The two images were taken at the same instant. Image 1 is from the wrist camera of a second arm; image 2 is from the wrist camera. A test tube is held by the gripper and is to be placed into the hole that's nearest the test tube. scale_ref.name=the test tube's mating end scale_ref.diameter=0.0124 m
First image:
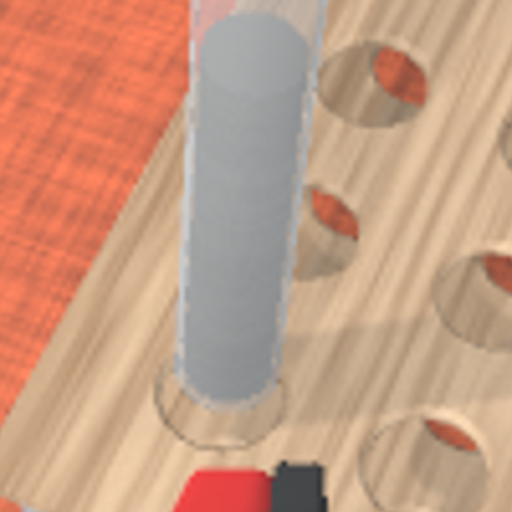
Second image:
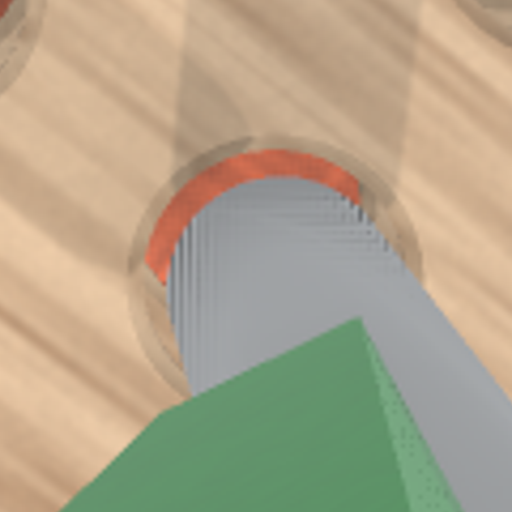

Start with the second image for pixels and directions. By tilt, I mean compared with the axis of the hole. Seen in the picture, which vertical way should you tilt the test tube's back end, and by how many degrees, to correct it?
Down, 2°
